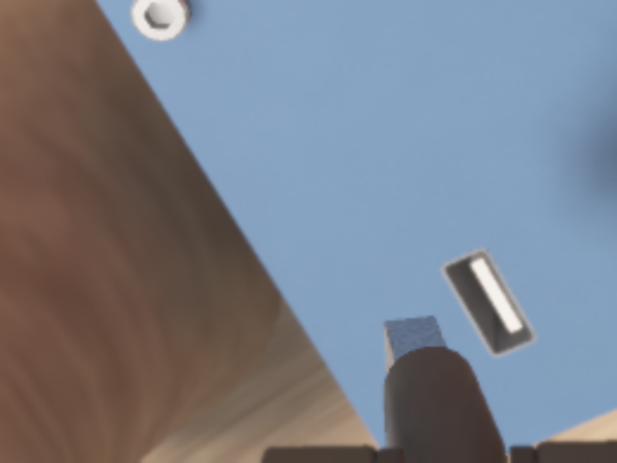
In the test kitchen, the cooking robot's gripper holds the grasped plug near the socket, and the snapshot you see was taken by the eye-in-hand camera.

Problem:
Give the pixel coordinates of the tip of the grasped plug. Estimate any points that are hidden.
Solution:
(413, 386)
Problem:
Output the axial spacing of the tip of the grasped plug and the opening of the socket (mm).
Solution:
30.3 mm
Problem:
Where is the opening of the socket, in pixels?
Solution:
(489, 303)
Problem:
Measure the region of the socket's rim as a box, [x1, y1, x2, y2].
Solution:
[442, 249, 534, 355]
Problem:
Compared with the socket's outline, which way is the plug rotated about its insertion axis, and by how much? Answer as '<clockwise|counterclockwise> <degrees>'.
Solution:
clockwise 25.0
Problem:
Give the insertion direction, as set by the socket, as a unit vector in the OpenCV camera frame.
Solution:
[0.02, -0.31, 0.95]
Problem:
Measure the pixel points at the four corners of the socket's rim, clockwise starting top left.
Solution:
(442, 267), (483, 249), (534, 338), (494, 355)
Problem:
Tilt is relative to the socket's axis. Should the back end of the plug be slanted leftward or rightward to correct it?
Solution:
It should be slanted leftward.
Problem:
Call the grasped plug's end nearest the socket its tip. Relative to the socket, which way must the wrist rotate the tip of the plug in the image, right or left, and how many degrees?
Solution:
Right, 9.3 degrees
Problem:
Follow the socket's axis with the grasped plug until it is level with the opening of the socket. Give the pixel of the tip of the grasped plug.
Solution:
(425, 202)
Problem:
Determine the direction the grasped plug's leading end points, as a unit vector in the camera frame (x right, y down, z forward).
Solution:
[-0.15, -0.06, 0.99]
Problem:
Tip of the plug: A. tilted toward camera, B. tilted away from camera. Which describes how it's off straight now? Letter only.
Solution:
B
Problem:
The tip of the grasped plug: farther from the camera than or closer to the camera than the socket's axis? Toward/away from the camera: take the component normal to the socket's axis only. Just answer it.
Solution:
Closer
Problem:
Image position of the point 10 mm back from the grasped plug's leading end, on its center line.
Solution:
(429, 437)
